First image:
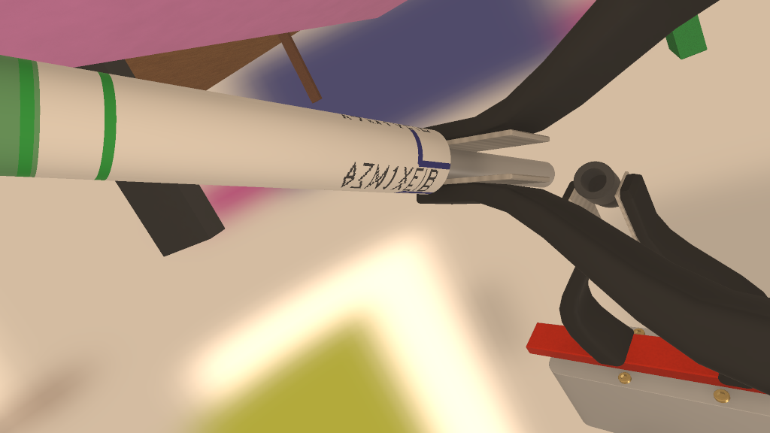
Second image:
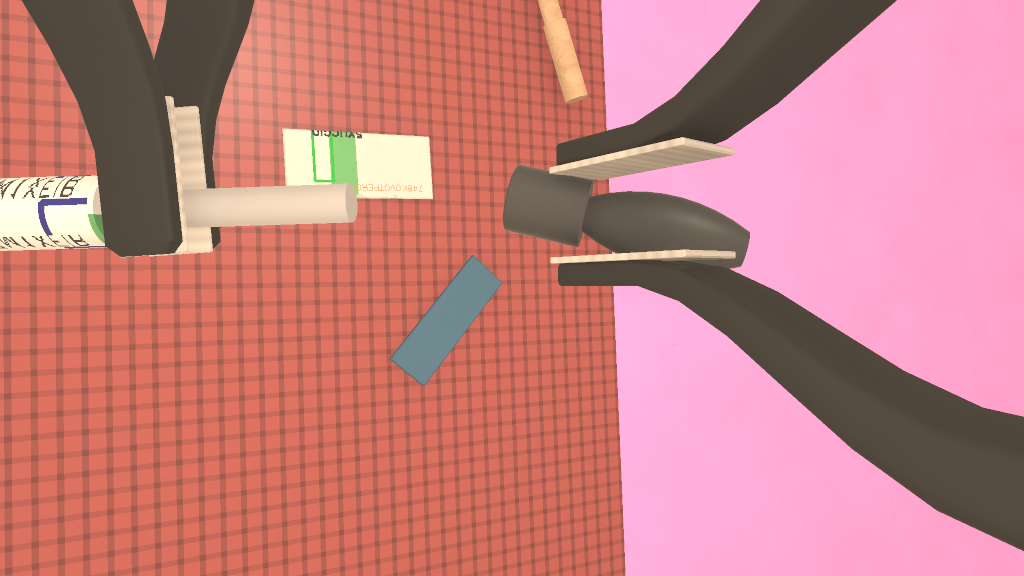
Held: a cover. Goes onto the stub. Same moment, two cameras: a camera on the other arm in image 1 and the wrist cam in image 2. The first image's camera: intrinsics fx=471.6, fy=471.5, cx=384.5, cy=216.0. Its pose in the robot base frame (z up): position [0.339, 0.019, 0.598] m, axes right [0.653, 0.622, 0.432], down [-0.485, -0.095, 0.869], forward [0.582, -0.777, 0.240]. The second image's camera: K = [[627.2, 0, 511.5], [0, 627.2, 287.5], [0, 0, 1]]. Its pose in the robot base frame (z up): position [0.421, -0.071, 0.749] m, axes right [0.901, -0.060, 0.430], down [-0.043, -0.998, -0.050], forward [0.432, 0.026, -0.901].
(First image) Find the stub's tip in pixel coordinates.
(542, 174)
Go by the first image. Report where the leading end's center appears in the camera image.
(593, 180)
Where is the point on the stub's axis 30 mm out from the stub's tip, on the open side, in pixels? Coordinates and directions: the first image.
(595, 180)
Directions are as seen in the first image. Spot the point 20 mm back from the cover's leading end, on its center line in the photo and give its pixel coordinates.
(605, 190)
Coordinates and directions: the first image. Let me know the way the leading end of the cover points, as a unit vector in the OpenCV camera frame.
[-0.56, -0.11, -0.82]
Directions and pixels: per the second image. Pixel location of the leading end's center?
(511, 197)
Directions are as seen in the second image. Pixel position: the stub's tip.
(351, 203)
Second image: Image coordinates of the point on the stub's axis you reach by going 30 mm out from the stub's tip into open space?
(520, 197)
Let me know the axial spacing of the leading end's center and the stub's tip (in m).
0.0286
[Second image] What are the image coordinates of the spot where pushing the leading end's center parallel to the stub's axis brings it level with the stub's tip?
(351, 203)
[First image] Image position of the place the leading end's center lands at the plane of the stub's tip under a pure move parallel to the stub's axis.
(542, 174)
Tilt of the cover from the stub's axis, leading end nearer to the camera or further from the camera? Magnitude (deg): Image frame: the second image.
8° further
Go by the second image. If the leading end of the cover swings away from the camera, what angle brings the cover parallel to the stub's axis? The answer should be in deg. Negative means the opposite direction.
-8
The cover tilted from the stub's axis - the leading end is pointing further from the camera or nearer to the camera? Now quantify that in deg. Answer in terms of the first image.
14° nearer
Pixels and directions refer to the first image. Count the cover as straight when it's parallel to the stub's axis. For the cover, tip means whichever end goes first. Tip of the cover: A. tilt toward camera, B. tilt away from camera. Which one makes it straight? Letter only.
B
